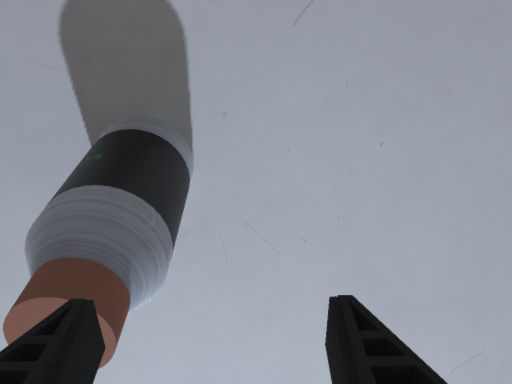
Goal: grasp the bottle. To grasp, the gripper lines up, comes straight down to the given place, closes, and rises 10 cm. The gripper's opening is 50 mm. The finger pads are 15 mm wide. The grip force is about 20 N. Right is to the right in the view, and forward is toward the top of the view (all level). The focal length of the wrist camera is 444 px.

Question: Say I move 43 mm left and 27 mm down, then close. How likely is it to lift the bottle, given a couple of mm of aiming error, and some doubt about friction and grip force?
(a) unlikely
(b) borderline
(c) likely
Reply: b

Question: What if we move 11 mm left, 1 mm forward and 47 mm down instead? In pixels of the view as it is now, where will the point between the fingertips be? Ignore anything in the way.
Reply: (188, 205)

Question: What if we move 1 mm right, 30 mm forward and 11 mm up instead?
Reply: (203, 241)
